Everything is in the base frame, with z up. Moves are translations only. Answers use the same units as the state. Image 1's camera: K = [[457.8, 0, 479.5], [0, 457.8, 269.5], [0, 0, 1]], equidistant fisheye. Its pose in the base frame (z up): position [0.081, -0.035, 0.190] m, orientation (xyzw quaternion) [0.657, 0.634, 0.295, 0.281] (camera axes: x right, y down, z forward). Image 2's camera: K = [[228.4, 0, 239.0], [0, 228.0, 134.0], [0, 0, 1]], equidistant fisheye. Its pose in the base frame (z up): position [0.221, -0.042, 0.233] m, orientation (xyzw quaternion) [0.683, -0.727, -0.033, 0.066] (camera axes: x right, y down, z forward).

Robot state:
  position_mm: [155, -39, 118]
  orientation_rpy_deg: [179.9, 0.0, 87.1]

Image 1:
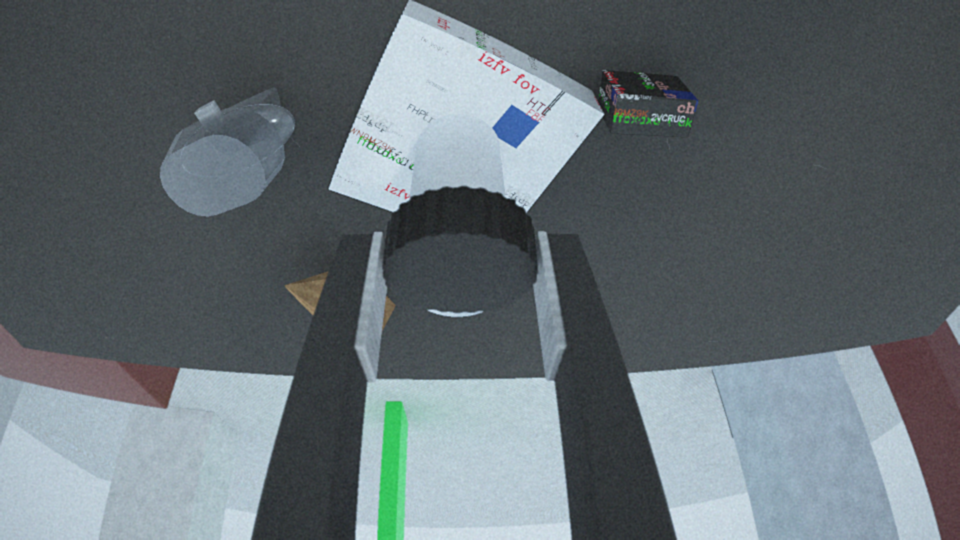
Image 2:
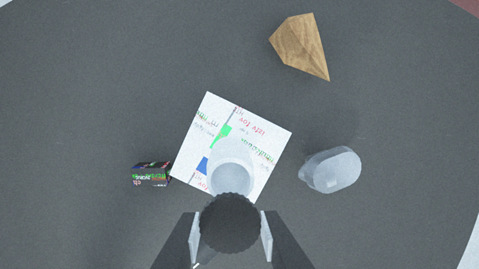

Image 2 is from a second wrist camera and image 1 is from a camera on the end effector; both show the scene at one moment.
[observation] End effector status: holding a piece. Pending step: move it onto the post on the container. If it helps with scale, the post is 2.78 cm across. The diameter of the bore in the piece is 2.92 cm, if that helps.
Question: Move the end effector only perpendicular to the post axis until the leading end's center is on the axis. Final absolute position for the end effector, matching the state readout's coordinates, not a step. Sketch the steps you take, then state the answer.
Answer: Now at [155, -39, 118]
Move by [23, -2, 0]
x: 155 + 23 = 178
y: -39 - 2 = -41
z: 118 + 0 = 118
=> [178, -41, 118]
